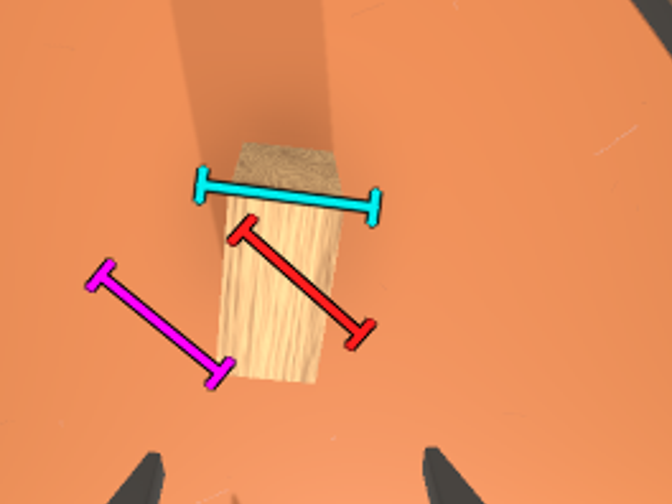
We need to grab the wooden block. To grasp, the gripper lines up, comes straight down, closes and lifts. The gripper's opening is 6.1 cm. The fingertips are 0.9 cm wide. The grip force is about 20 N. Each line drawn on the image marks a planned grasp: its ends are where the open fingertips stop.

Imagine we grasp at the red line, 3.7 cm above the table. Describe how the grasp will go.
A finger hits the wooden block on the way in.
